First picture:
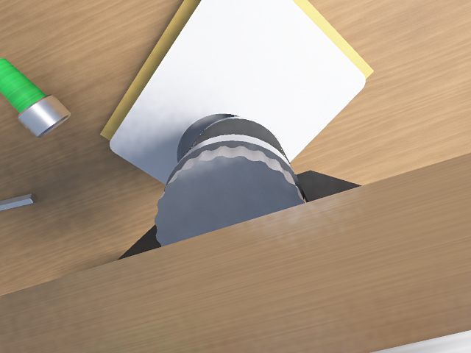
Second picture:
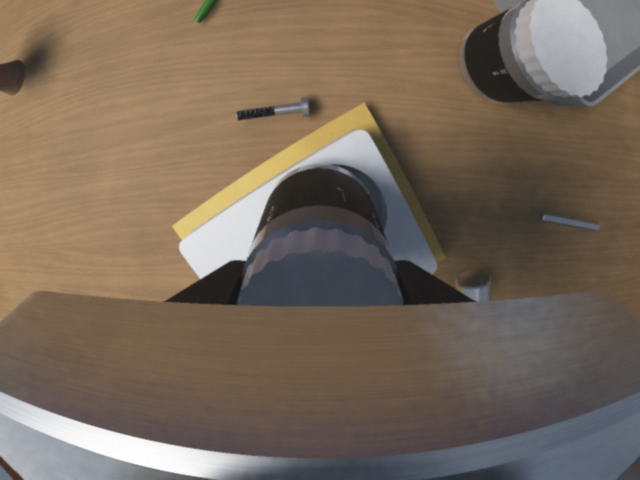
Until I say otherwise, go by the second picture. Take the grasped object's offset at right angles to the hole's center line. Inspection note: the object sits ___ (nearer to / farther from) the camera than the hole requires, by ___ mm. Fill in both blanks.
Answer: Nearer to, 3.5 mm
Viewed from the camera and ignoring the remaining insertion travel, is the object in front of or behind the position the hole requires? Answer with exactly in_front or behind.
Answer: in_front
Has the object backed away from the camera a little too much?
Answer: No
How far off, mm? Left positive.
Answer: 7.0 mm
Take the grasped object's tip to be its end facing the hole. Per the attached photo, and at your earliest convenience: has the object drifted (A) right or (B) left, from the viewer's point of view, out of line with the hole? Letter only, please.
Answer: B
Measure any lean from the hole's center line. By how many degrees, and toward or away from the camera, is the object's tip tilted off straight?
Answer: 9 degrees, toward the camera.
